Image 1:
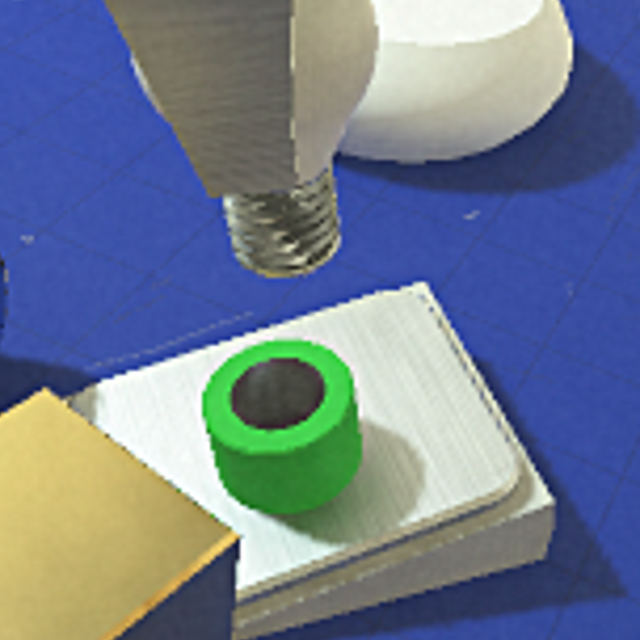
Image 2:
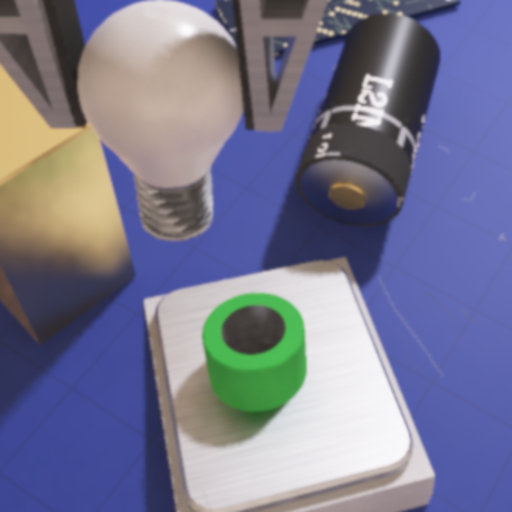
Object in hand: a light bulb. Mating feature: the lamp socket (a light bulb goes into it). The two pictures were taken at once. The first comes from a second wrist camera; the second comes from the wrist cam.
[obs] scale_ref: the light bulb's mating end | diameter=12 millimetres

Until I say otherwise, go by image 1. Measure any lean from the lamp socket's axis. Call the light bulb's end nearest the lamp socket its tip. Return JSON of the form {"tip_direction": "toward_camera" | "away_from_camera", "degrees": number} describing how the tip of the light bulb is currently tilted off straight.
{"tip_direction": "toward_camera", "degrees": 3.5}
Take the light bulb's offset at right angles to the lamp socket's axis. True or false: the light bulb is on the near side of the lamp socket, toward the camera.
True
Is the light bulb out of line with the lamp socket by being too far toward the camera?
Yes
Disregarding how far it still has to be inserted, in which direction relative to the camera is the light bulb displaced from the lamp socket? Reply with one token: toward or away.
toward
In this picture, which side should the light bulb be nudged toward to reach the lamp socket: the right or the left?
It should be nudged toward the left.
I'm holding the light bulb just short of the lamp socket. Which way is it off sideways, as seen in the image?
Right.
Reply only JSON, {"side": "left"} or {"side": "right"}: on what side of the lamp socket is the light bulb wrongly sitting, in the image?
{"side": "right"}
